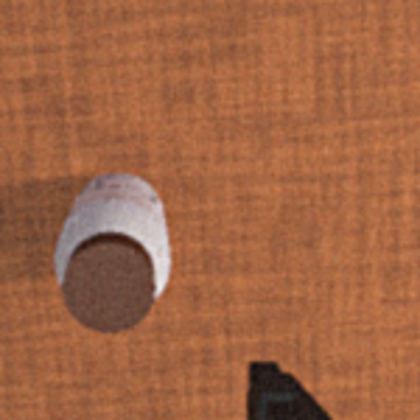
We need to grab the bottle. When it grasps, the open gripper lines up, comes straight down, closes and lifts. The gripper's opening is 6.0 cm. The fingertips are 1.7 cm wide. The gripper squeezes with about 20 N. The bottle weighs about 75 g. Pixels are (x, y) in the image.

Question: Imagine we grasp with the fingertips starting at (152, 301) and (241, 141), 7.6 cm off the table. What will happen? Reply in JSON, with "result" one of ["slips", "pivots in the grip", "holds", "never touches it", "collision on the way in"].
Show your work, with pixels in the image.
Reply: Way in: a finger hits the bottle at (123, 330).
Answer: {"result": "collision on the way in"}
